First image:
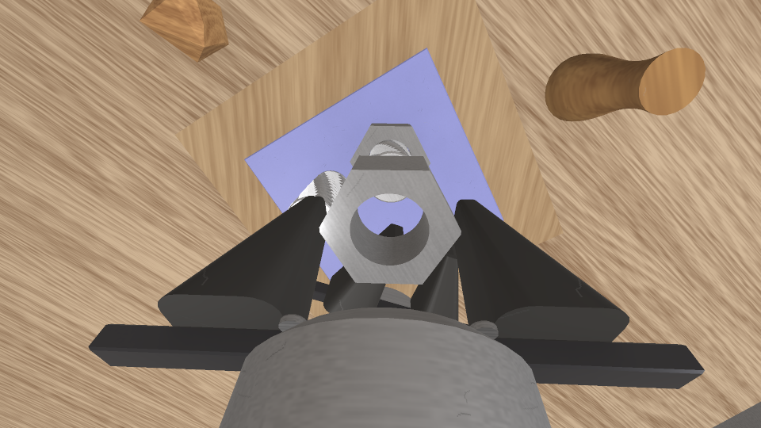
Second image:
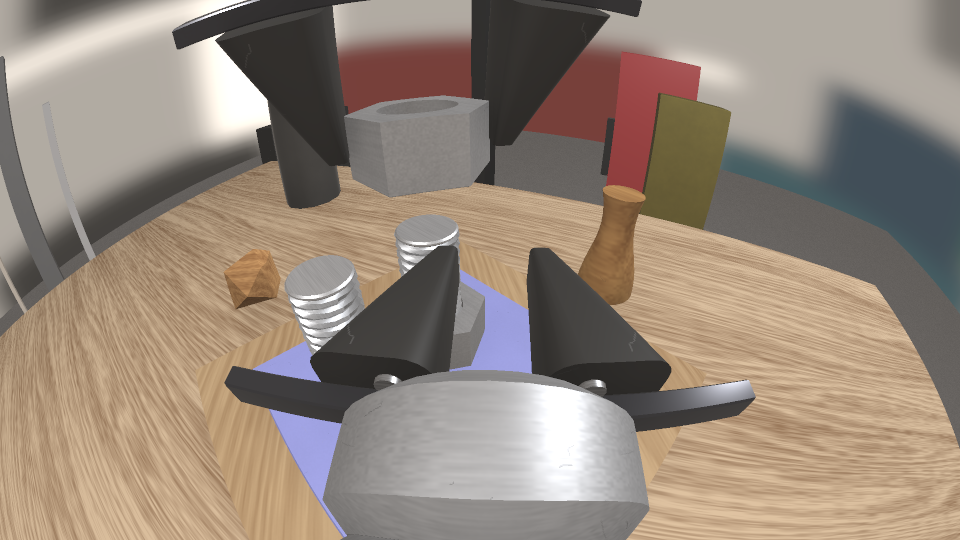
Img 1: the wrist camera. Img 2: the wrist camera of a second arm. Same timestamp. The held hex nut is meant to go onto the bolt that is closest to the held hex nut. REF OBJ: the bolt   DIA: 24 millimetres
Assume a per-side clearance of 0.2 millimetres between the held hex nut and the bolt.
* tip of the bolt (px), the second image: (426, 227)
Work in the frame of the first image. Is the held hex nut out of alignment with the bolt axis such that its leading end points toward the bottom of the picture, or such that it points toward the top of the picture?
up
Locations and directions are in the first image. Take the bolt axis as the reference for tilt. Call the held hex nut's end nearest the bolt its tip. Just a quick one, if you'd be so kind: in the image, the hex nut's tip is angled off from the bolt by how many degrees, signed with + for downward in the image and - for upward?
-2°
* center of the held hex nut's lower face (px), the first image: (390, 207)
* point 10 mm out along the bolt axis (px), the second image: (424, 201)
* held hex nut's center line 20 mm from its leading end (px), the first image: (389, 230)
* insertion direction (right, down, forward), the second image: [-0.01, 0.83, 0.55]
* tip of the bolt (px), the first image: (391, 178)
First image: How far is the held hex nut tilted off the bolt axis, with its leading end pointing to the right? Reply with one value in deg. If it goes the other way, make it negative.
1
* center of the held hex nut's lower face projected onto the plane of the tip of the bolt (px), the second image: (427, 234)
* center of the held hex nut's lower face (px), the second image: (422, 169)
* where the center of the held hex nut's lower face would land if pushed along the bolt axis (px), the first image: (389, 190)
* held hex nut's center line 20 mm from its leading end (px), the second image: (417, 107)
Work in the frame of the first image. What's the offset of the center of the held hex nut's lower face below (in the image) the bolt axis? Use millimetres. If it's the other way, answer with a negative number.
5.4
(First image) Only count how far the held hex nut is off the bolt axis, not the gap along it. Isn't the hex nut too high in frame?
No
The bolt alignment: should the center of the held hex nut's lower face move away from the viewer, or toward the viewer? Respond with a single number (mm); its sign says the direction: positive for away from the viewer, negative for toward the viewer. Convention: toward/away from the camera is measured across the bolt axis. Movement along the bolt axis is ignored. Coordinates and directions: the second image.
5.4
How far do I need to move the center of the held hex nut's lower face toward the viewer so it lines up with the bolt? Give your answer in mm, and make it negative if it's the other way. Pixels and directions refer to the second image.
-5.4
